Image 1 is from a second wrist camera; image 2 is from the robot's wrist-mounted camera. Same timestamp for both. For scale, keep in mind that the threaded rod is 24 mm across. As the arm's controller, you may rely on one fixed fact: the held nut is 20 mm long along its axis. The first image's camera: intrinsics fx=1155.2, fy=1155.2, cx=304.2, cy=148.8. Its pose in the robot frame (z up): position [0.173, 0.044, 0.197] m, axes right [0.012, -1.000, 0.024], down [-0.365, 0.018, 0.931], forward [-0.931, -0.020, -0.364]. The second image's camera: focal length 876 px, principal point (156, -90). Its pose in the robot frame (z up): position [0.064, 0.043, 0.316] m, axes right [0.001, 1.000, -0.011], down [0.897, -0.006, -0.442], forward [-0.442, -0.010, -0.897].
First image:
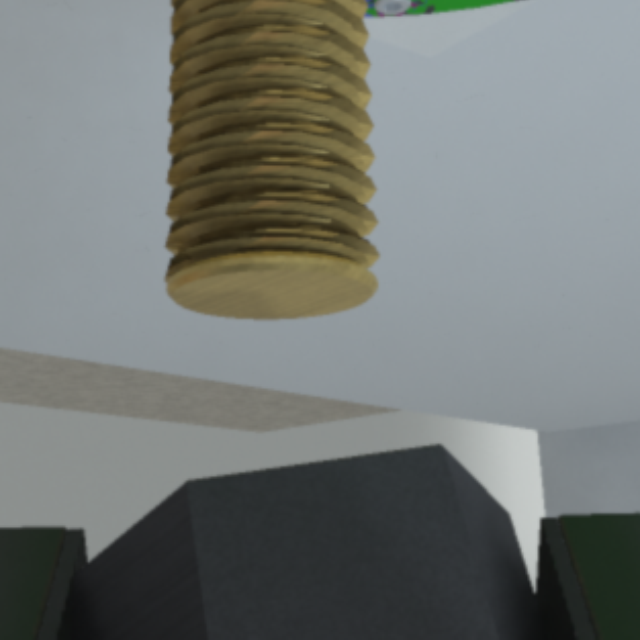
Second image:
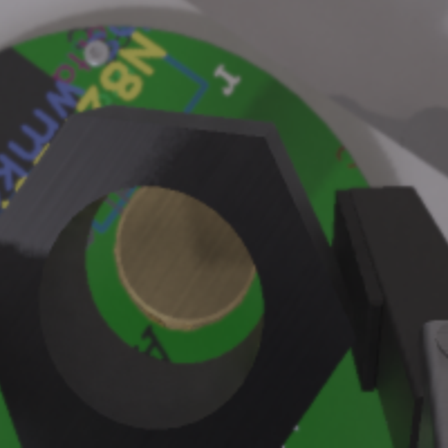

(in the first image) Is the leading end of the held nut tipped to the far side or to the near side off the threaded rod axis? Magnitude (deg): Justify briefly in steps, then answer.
If it were straight, the held nut would be seen about 88° from end-on
It's seen about 71° from end-on
Its tail end leans 88 - 71 = 17° to the near side, so its leading end points to the far side
So: 17 deg to the far side
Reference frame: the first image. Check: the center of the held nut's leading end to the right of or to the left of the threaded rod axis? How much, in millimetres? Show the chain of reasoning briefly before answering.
Leading end at (294, 544), threaded rod at (272, 296)
Gap along the axis ≈ 25.8 mm
Pushed straight on, it lands at (289, 286)
Its miss has a component of 16.8 px right
Scale that way ≈ 9.35 px/mm
Offset = 16.8 / 9.35 = 1.8 mm
So: 1.8 mm right
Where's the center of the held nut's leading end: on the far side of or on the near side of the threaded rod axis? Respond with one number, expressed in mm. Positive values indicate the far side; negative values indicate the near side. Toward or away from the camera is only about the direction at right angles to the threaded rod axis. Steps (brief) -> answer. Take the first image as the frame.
Leading end at (294, 544), threaded rod at (272, 296)
Gap along the axis ≈ 25.8 mm
Pushed straight on, it lands at (289, 286)
Its miss has a component of 10.4 px to the near side
Scale that way ≈ 2.34 px/mm
Offset = 10.4 / 2.34 = 4.4 mm
So: -4.4
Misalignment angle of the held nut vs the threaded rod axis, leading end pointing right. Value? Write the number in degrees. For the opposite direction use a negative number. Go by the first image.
-10
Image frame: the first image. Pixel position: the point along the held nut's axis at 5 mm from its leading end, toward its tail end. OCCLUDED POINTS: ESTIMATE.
(304, 596)
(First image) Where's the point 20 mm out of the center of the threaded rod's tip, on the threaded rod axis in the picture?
(275, 487)
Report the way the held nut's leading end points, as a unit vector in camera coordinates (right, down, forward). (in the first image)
[-0.19, -0.77, 0.61]
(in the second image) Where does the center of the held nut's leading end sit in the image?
(177, 261)
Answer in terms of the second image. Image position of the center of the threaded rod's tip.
(187, 244)
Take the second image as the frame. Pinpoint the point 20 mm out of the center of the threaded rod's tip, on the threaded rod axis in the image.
(190, 230)
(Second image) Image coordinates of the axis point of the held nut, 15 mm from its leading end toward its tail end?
(157, 292)
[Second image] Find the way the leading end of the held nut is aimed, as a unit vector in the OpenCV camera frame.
[0.18, 0.16, 0.97]
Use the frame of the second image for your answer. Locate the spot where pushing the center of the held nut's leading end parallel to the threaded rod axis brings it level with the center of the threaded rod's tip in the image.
(176, 275)
